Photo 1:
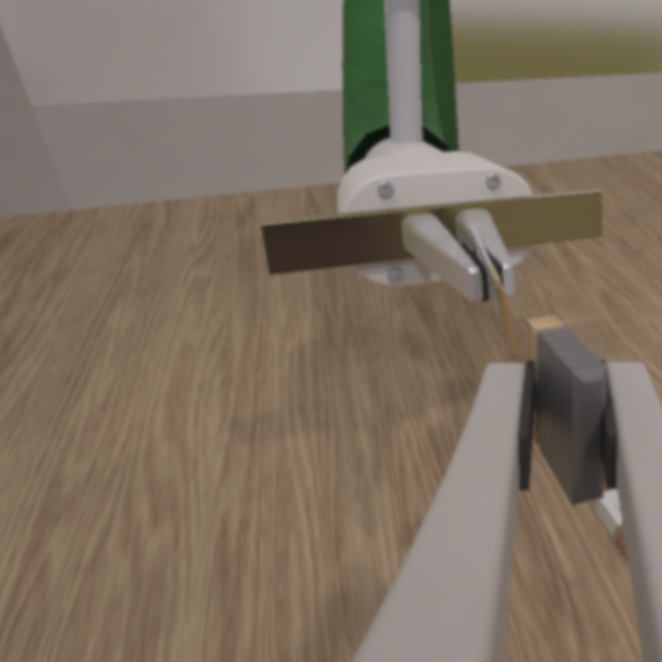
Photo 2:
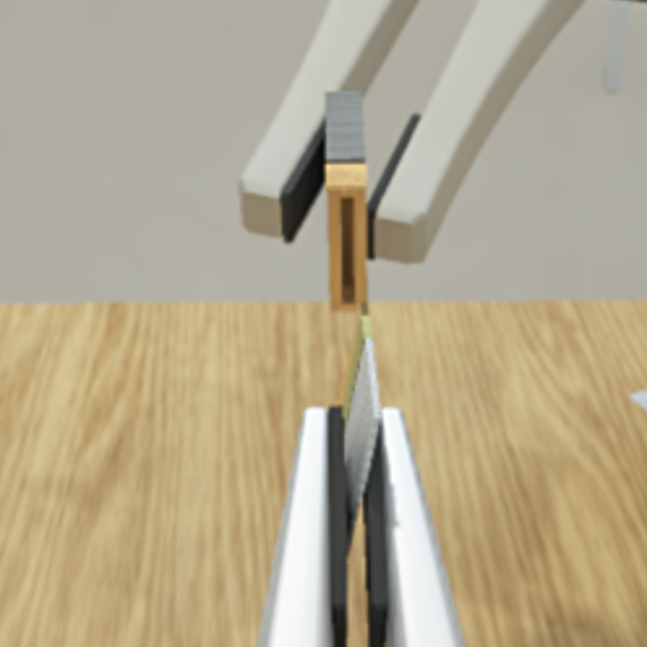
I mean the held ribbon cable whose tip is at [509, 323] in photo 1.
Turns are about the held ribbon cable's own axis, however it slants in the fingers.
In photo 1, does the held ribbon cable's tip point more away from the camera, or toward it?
Toward
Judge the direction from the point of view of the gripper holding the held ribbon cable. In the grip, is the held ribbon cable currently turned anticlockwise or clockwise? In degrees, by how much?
Clockwise, 10 degrees
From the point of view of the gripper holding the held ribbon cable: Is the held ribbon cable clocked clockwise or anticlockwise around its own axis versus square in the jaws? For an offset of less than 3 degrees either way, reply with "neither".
Clockwise
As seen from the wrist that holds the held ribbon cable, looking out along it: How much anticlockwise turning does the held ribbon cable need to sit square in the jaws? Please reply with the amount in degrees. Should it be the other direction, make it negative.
10
